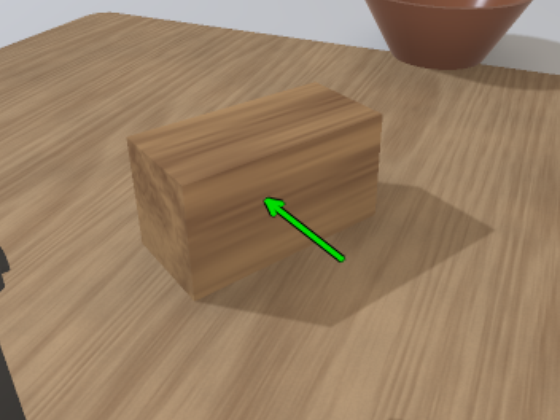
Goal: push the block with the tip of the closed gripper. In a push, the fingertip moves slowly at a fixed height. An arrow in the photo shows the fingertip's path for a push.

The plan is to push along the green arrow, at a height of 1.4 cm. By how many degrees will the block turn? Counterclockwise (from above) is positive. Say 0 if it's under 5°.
0
